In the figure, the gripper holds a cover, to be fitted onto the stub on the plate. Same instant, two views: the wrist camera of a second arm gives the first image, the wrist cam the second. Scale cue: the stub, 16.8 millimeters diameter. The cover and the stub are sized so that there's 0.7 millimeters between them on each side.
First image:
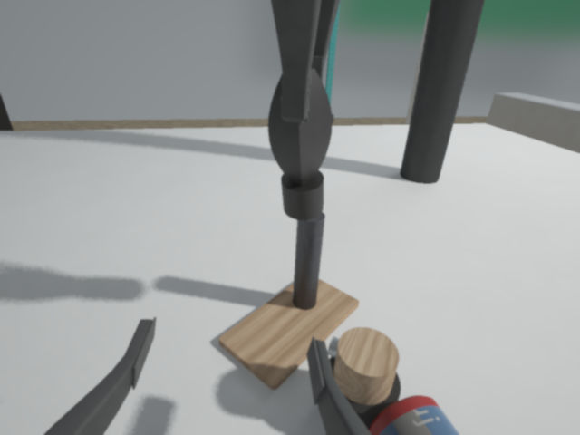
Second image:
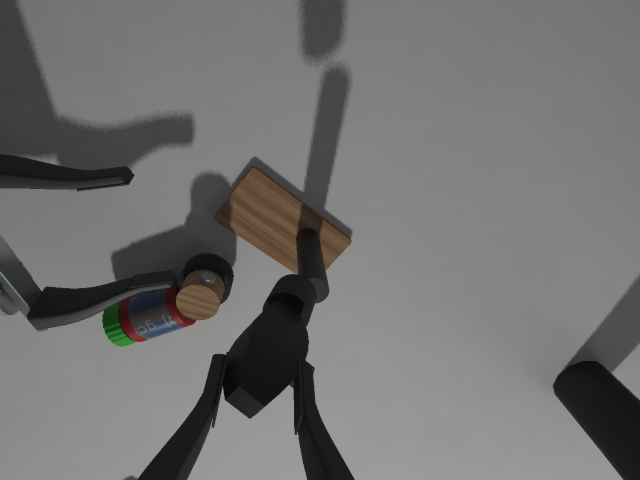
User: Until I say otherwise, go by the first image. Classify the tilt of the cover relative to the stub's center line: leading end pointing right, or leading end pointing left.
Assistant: right
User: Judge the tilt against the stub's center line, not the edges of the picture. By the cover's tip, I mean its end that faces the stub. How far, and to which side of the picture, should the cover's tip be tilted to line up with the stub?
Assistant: 4° to the left
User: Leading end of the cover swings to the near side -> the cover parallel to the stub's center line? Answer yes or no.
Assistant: yes
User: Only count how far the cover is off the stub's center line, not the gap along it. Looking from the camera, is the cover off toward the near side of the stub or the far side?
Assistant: Near side
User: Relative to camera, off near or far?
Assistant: Near
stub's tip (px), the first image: (311, 214)
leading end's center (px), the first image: (303, 207)
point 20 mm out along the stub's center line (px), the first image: (313, 183)
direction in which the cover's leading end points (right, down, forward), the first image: [0.05, 0.74, 0.67]
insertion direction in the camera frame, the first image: [-0.04, 0.88, 0.47]
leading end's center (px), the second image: (295, 293)
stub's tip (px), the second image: (314, 291)
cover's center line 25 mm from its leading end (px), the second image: (283, 320)
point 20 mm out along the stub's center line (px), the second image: (316, 313)
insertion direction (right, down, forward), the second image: [-0.08, -0.43, 0.90]
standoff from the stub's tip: 10 mm
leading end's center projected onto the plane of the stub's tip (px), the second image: (295, 283)
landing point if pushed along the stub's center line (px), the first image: (302, 222)
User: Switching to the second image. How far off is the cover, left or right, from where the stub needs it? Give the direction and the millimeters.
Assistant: 10 mm left
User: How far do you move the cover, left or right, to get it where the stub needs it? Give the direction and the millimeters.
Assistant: 10 mm right
